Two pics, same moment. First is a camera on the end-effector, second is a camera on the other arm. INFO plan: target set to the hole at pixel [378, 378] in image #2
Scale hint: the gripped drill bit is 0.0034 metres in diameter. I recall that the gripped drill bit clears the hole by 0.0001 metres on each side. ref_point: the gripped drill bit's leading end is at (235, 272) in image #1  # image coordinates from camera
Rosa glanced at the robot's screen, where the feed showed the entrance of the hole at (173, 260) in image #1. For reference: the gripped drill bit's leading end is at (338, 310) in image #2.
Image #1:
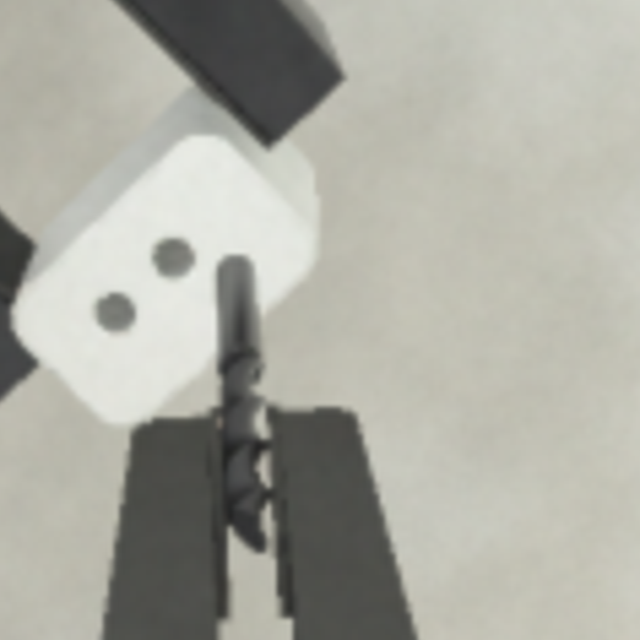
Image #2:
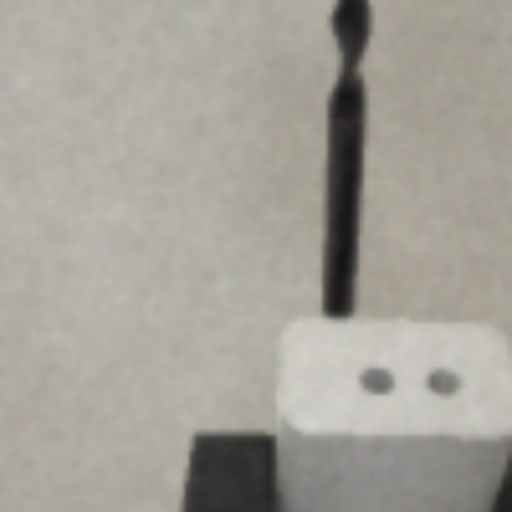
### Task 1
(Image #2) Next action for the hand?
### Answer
Swing the gripped drill bit's tail end 2° right, pivoting on its leading end. Shift the gripped drill bit 4.9 mm right and 2.4 mm towards the camera. Then push it straight in.
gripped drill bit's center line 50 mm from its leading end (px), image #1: (248, 505)
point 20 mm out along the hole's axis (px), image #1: (160, 334)
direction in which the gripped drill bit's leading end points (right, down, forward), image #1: [0.05, -0.43, 0.90]
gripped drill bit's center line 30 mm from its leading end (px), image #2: (349, 56)
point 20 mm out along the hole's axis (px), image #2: (399, 235)
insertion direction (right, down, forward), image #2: [-0.02, 0.58, 0.82]
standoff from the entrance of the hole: 6.8 mm
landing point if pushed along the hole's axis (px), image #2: (333, 355)
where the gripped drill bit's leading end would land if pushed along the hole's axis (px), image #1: (237, 249)
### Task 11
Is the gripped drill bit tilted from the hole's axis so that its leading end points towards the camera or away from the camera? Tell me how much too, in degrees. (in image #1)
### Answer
away, 1°
